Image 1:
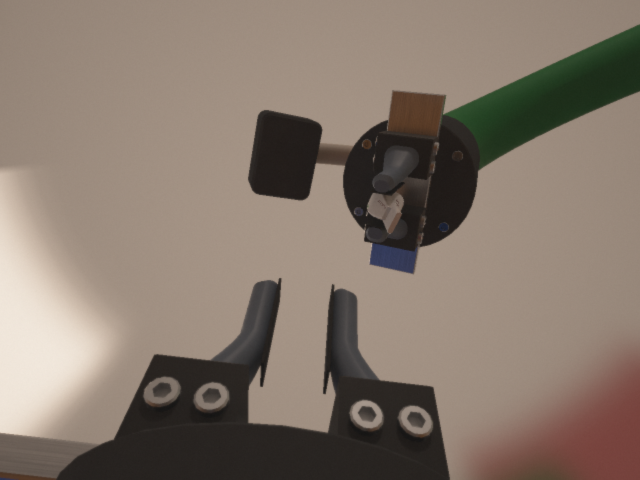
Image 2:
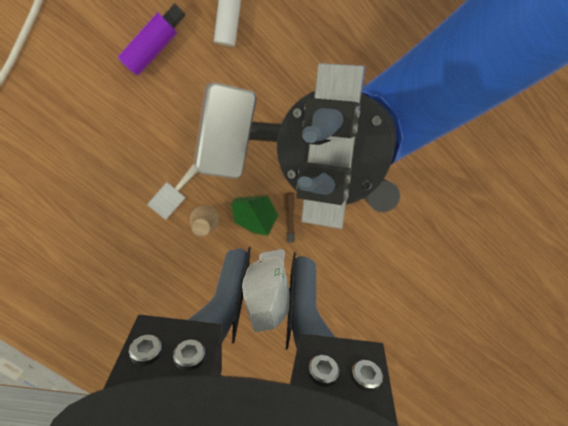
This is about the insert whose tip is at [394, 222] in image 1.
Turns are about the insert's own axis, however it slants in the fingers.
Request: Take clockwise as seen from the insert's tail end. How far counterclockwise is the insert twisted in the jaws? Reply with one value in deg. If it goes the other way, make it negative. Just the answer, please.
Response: 18.8

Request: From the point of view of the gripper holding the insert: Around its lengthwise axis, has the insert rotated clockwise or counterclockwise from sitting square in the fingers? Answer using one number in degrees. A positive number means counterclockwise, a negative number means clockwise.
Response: 18.8
